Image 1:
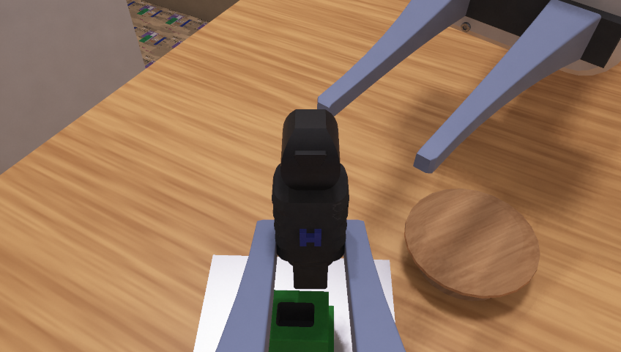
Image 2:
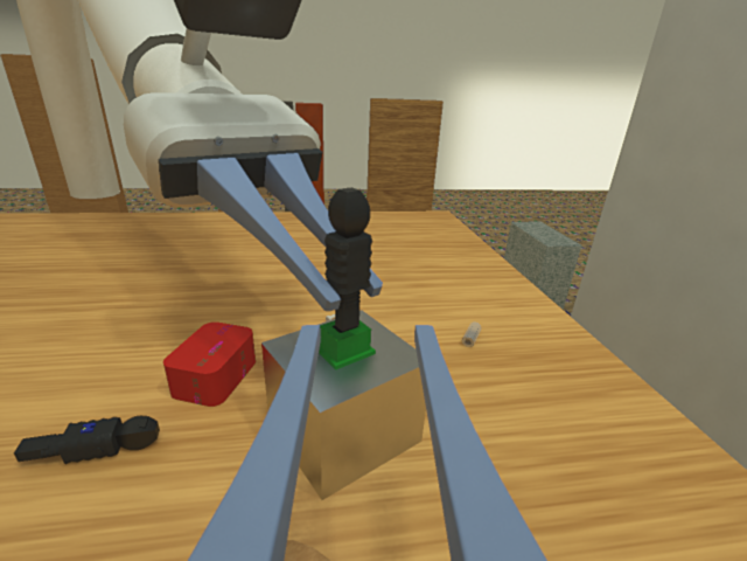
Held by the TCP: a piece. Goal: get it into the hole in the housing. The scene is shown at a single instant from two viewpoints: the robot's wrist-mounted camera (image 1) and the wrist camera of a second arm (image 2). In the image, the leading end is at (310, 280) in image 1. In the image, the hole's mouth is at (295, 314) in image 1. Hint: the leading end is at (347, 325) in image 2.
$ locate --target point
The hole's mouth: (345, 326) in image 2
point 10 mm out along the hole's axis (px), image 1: (294, 297)
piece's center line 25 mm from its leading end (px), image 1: (310, 231)
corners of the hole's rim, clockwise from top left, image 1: (277, 301), (314, 302), (313, 327), (275, 326)
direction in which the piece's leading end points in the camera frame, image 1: [0.00, 0.69, 0.73]
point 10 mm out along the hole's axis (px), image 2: (345, 309)
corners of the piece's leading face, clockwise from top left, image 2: (335, 325), (351, 319), (359, 325), (342, 331)
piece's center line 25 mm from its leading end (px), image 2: (348, 278)
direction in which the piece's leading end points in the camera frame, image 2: [-0.04, 0.89, 0.45]
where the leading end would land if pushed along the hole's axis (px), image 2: (347, 336)
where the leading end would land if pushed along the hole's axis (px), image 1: (310, 290)
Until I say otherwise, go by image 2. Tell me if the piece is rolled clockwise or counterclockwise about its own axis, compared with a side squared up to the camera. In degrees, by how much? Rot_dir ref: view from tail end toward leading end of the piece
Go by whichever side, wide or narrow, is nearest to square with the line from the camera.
36° counterclockwise
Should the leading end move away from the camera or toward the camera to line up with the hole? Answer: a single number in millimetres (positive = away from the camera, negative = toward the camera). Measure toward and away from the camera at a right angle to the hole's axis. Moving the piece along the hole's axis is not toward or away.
9
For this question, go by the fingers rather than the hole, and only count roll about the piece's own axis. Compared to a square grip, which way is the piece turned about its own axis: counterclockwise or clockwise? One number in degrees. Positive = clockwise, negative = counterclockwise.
0
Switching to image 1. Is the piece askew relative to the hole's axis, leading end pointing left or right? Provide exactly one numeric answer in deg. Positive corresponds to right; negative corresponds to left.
0
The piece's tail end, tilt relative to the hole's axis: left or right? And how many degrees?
0°
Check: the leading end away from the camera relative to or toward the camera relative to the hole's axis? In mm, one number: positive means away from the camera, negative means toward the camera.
8
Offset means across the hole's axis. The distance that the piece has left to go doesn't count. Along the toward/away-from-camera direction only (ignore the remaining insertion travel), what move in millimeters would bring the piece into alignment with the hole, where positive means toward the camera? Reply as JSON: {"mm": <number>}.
{"mm": 8}
